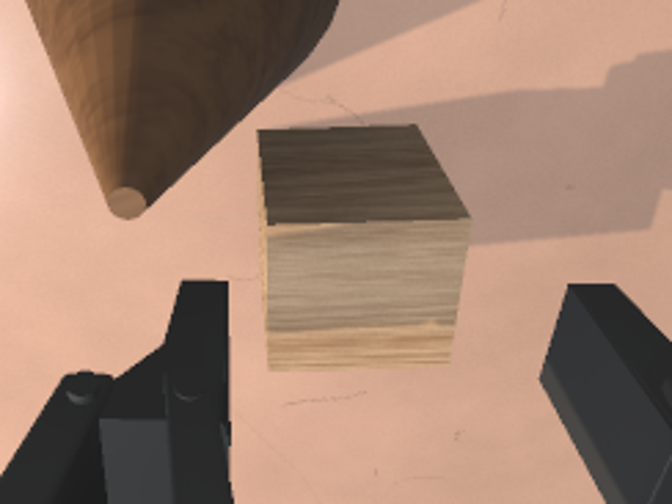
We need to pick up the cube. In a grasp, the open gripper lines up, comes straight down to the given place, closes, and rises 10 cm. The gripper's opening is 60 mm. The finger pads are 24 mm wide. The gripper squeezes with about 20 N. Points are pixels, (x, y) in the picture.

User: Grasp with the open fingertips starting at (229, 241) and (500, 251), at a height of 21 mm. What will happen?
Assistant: It's held firmly, and lifts cleanly.
